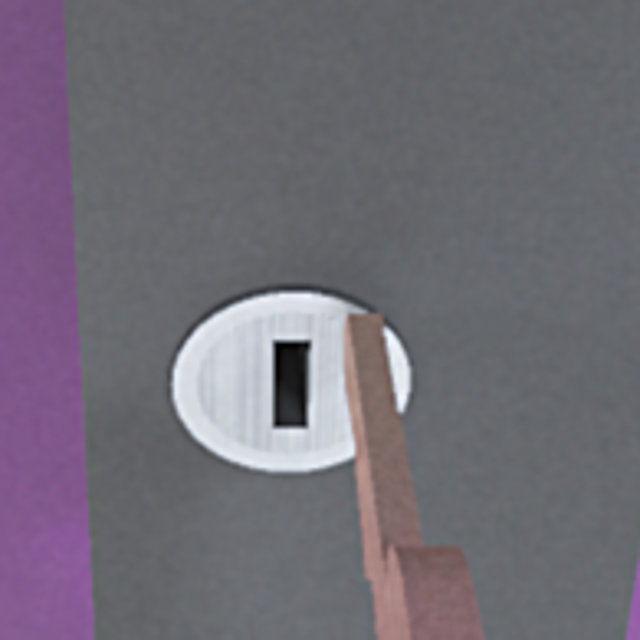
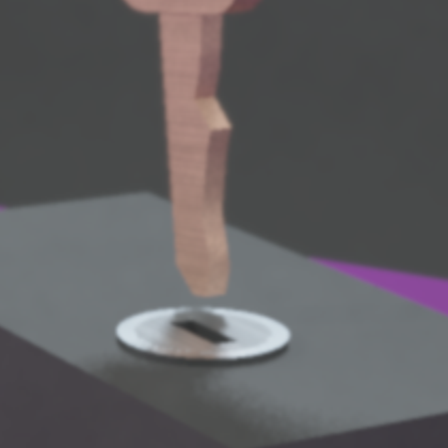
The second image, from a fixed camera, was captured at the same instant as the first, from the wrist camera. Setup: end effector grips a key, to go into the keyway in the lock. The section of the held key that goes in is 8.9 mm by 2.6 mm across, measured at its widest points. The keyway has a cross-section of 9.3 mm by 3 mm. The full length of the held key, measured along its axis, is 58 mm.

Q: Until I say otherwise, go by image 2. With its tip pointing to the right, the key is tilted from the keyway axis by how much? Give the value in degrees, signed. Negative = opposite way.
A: 5
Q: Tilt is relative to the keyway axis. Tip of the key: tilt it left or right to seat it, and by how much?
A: Left by 5°
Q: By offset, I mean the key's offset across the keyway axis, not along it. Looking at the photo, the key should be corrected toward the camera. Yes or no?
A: Yes
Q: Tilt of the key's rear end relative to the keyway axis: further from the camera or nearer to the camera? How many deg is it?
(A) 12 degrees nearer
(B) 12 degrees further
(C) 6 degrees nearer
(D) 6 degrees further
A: D
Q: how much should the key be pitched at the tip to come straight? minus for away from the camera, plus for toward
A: -6°
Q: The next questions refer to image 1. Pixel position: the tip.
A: (359, 339)
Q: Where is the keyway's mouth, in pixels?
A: (291, 384)
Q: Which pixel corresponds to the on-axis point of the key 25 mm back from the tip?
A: (400, 606)
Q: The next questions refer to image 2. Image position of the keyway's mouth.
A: (203, 332)
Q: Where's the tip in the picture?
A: (209, 293)
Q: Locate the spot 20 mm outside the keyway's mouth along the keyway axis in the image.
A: (207, 149)
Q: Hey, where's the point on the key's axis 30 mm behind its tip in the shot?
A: (191, 17)
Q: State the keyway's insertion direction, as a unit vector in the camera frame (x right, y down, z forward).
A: [-0.04, 0.93, 0.37]
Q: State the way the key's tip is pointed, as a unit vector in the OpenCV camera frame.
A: [0.05, 0.96, 0.27]
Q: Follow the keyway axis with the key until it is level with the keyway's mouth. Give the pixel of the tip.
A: (208, 311)
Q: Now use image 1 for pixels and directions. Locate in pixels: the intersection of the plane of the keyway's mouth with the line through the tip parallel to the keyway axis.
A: (356, 320)
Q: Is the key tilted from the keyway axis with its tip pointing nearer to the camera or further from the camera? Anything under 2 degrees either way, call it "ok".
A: Further
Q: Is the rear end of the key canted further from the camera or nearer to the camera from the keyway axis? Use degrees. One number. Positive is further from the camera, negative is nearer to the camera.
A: -8
